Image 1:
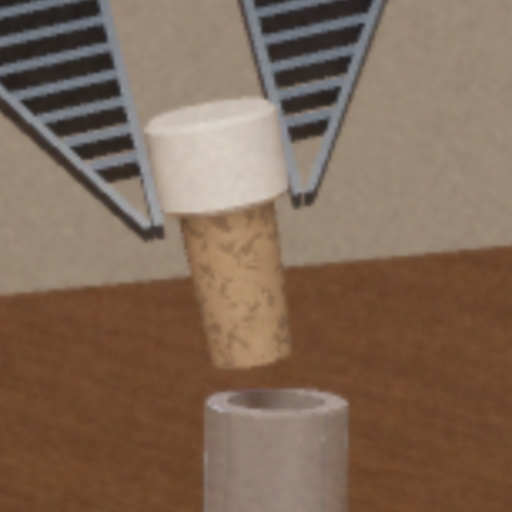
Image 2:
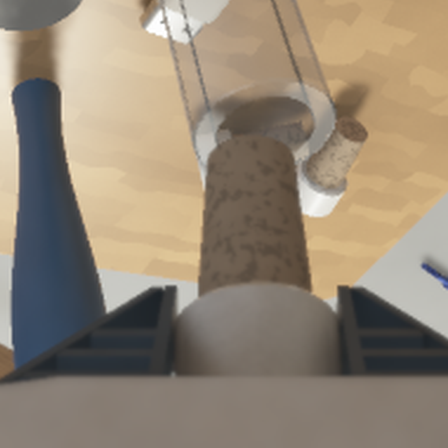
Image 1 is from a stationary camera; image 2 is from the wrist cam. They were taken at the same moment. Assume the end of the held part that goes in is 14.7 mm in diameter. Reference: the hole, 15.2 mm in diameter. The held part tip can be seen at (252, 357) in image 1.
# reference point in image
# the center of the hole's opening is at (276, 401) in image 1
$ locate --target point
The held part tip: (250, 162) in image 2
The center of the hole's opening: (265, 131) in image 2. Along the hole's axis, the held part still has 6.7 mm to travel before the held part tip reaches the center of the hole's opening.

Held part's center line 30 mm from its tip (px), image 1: (219, 170)
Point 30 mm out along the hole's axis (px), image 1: (279, 210)
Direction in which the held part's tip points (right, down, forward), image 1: [0.19, 0.96, 0.19]
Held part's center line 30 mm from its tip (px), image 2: (257, 357)
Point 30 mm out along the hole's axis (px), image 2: (317, 304)
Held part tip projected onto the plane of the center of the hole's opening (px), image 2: (241, 128)
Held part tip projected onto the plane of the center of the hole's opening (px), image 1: (251, 399)
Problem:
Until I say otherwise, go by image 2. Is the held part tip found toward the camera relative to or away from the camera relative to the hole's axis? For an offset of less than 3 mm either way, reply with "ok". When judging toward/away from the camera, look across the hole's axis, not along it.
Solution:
ok
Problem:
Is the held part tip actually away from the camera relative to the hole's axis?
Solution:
No
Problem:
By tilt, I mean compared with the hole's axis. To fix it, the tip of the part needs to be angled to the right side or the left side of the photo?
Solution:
It needs to be angled to the left side.
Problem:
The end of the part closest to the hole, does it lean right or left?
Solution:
It leans right.
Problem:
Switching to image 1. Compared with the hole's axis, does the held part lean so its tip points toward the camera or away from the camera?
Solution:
Away
